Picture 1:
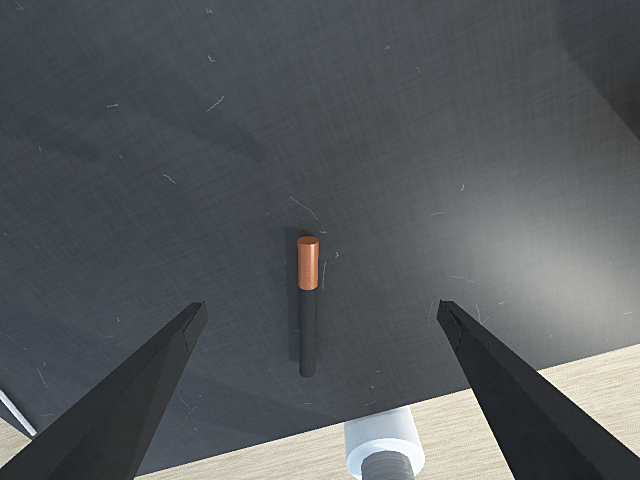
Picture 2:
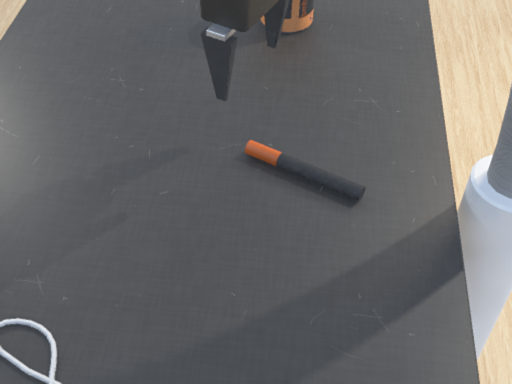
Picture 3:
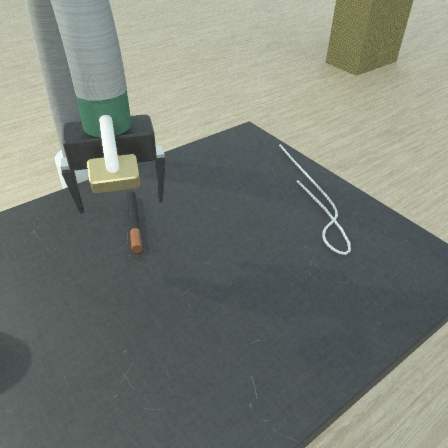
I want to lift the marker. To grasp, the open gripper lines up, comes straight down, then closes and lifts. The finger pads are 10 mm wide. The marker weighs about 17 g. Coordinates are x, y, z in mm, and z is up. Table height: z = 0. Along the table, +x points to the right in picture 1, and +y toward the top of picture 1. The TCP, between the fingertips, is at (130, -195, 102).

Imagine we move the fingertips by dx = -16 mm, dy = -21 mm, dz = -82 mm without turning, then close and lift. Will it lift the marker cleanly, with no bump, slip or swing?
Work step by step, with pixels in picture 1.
Open fingertips: (233, 262) and (368, 261)
Their height above the table: 19 mm
Way in: clear.
Between the pads: nothing. They close 3 mm short of it.
Answer: No.

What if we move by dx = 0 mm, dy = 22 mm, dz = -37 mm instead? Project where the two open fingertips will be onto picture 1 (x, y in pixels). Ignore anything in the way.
(226, 232) and (417, 230)

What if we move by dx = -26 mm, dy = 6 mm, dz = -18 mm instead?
(166, 277) and (372, 276)

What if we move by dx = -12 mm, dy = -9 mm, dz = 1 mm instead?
(182, 328) and (408, 327)

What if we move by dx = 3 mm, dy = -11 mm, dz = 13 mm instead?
(205, 351) and (451, 350)

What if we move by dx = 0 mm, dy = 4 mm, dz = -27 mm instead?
(225, 271) and (419, 270)

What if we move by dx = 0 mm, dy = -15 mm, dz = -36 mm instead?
(234, 292) and (409, 291)

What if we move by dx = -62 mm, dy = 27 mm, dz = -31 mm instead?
(98, 227) and (299, 225)

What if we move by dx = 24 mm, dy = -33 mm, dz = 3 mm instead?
(265, 370) and (478, 369)
